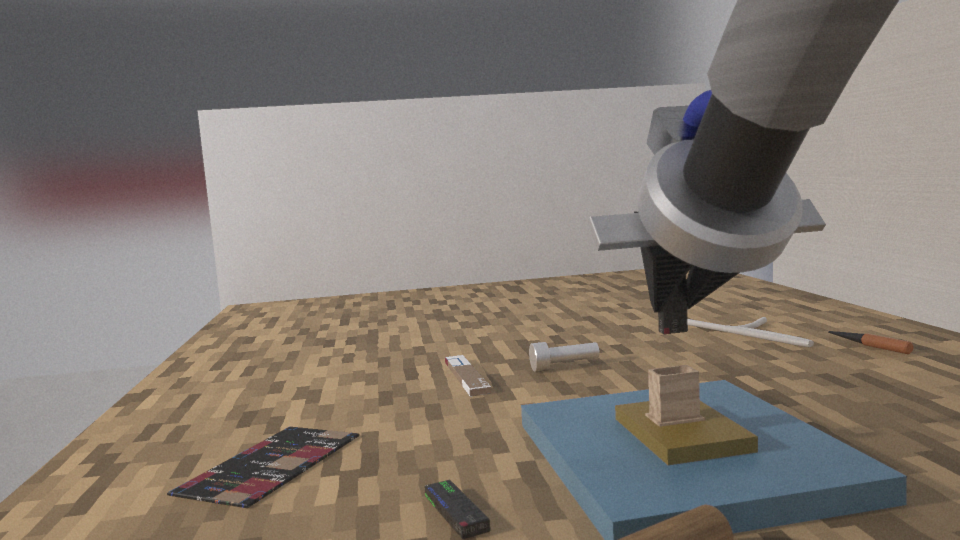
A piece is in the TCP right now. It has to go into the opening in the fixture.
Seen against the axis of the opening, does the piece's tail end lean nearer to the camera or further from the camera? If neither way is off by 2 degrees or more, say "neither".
neither

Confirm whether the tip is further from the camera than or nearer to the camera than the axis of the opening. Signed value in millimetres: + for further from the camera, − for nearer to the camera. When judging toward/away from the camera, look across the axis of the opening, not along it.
0.4

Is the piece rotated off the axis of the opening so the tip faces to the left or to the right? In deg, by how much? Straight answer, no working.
0 degrees

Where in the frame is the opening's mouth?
(673, 370)

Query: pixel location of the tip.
(673, 332)

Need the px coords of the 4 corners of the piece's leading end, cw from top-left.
(659, 332), (682, 329), (687, 331), (663, 334)

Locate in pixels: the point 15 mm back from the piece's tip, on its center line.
(672, 308)

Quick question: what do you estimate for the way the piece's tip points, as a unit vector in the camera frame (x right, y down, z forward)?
[0.07, 0.99, 0.14]

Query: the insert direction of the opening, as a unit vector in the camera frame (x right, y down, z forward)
[0.07, 0.99, 0.14]

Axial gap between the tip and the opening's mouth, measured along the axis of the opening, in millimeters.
24.0 mm

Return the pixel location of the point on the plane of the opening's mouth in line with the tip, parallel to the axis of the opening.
(674, 370)

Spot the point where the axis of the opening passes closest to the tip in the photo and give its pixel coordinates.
(672, 332)
